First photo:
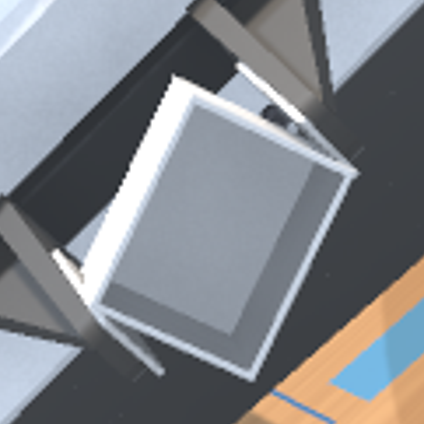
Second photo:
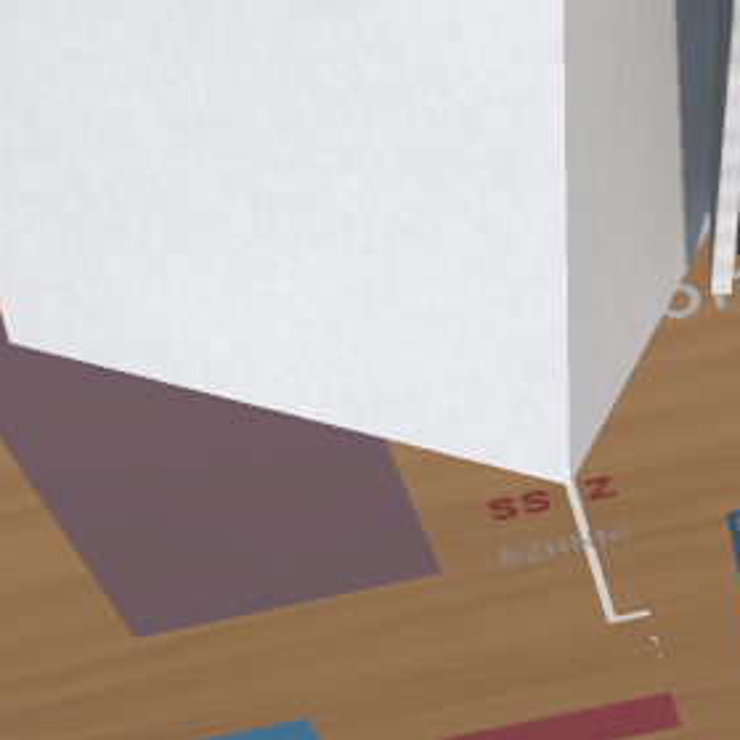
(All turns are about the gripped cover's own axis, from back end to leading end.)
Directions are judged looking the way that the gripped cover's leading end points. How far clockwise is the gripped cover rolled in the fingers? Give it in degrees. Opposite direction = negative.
+19
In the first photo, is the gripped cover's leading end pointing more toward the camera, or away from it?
Toward
